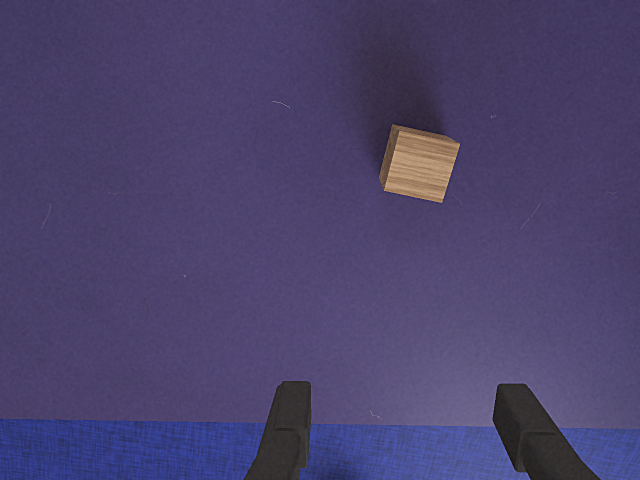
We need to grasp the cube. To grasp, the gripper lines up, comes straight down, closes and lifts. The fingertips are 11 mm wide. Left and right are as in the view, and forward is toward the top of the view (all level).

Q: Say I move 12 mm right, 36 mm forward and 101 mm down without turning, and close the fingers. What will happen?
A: It slips out as the fingers close.

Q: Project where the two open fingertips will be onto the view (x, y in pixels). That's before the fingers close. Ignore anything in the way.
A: [346, 199] and [461, 198]
